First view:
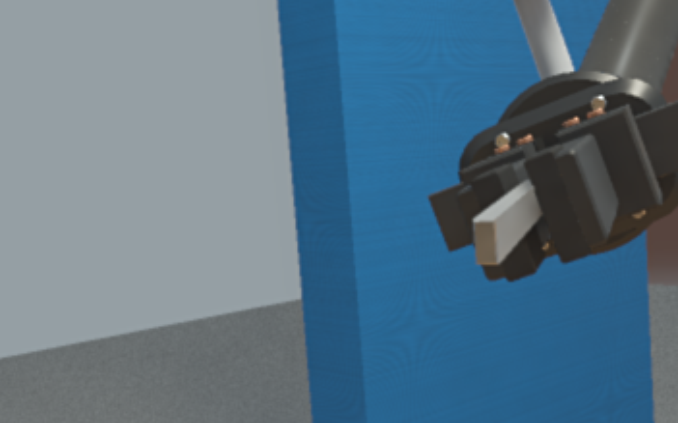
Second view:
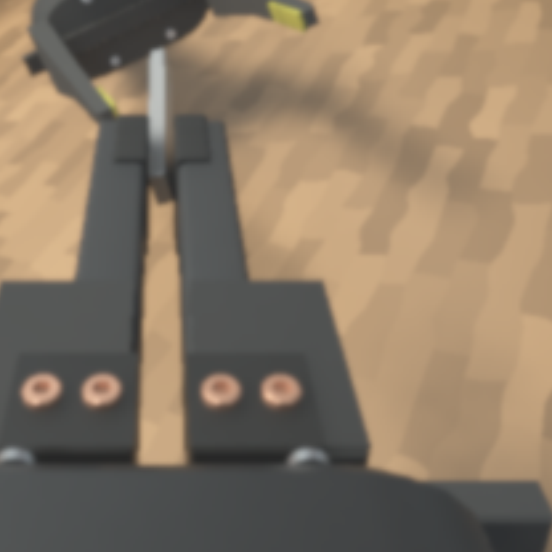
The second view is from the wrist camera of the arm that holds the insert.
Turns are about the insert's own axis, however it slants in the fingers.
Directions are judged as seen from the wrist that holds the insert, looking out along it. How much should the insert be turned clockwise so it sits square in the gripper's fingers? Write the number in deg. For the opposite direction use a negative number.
17

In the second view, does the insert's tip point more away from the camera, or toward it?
Away

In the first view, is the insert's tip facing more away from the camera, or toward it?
Toward
